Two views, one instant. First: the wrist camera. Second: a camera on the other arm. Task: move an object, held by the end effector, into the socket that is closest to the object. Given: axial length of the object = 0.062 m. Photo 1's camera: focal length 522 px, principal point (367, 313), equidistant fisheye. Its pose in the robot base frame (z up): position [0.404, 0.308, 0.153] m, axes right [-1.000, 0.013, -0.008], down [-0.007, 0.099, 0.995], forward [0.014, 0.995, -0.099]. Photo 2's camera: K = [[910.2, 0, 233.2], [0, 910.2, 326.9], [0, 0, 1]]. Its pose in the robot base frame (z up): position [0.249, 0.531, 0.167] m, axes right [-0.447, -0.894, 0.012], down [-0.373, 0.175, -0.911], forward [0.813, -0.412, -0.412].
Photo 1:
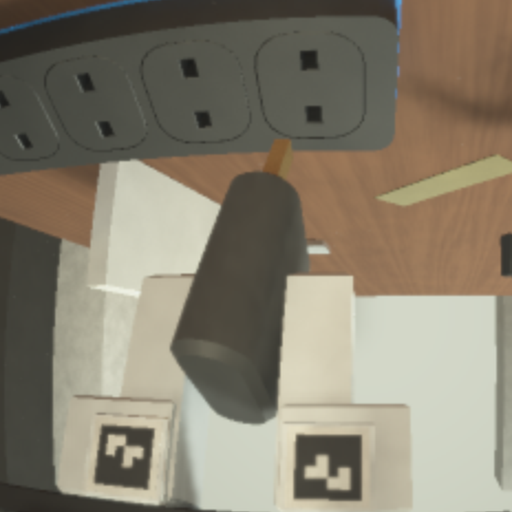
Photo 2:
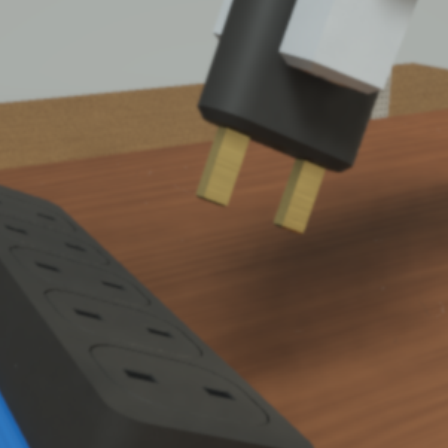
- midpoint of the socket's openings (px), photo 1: (311, 89)
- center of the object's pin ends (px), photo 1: (289, 177)
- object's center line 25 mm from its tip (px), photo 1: (265, 252)
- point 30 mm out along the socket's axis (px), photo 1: (302, 149)
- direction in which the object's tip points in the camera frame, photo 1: [0.14, -0.86, 0.50]
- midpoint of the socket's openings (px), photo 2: (180, 384)
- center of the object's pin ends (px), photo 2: (250, 216)
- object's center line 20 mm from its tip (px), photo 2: (278, 132)
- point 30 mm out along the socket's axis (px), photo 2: (228, 268)
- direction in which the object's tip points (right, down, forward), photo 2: [-0.32, 0.94, 0.10]
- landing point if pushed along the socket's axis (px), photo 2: (181, 381)
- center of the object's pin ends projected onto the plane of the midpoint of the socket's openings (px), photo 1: (304, 85)
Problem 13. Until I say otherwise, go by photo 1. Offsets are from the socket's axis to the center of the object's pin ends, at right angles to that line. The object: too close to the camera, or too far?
Too close
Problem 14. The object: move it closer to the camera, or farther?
Farther
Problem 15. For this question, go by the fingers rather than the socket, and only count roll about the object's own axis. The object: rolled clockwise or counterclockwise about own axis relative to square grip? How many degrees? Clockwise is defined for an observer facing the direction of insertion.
0 degrees
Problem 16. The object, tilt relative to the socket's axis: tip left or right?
right
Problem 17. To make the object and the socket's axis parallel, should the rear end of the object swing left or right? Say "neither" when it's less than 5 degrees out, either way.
right
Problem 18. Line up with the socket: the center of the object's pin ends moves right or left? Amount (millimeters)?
2.5 mm right
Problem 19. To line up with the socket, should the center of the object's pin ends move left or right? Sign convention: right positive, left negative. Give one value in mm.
+2.5
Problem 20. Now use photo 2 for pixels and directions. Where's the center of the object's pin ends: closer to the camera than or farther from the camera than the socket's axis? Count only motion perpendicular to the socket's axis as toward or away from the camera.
farther
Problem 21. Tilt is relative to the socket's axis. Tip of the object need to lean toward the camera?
No
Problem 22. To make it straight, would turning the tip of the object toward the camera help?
No
